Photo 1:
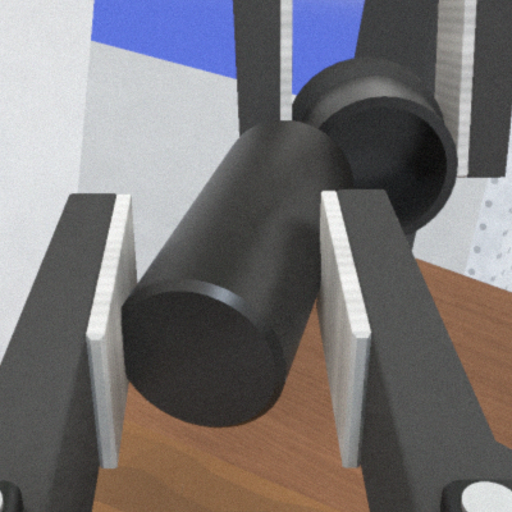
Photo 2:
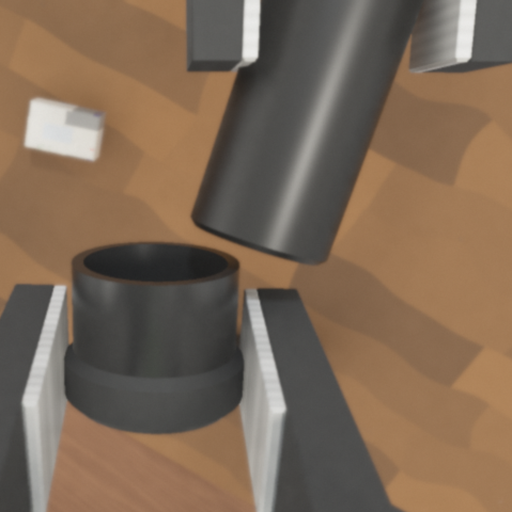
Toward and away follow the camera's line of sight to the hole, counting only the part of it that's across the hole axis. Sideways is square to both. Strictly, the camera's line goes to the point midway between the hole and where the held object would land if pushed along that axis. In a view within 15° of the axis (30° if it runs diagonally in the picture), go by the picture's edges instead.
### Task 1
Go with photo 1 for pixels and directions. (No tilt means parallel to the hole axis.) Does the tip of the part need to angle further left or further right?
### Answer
Further left

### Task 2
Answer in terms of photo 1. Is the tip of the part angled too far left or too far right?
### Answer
Too far right

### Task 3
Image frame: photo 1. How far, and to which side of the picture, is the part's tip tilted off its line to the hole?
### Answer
17.4° to the right

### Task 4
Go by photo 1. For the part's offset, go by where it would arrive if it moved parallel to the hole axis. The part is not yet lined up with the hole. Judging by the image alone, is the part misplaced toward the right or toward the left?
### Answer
Toward the left
